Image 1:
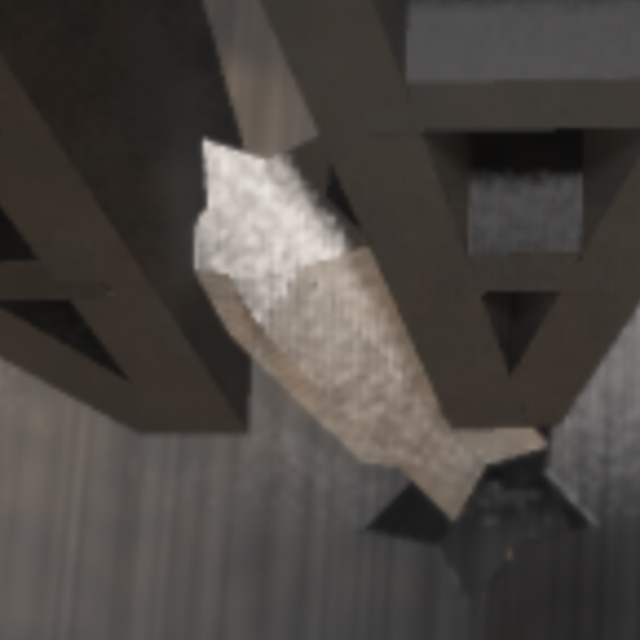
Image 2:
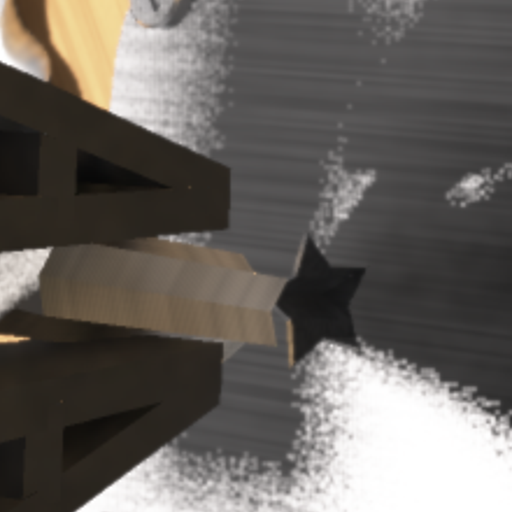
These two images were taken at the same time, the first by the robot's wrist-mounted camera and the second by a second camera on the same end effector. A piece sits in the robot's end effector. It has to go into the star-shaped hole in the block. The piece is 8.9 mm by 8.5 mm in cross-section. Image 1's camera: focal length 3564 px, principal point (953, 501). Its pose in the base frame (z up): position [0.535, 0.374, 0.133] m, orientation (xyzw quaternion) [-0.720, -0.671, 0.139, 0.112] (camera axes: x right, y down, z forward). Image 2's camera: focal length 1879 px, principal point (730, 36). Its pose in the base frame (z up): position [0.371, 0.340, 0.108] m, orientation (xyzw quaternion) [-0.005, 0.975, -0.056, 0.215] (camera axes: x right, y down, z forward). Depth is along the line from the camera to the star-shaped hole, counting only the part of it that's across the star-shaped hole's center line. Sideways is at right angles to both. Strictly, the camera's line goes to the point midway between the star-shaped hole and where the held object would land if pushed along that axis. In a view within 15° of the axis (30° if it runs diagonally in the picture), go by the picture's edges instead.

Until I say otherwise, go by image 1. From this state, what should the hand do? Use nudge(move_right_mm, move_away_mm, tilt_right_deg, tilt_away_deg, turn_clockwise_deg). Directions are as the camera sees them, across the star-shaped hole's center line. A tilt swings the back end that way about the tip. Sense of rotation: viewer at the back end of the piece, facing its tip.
nudge(-0.4, 0.4, 7, -1, 2)
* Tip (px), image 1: (455, 424)
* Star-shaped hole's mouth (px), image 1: (479, 489)
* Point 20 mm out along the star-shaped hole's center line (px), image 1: (398, 327)
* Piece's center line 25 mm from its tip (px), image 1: (266, 221)
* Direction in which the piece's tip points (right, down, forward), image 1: [0.17, 0.30, 0.94]
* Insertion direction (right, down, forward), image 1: [0.05, 0.35, 0.94]
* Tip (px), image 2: (246, 309)
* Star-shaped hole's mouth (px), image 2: (315, 301)
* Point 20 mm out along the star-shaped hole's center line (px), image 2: (156, 305)
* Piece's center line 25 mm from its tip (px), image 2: (12, 272)
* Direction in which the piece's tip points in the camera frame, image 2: [0.45, 0.23, 0.87]
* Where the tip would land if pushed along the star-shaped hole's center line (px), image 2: (313, 306)
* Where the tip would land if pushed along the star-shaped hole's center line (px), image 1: (488, 492)
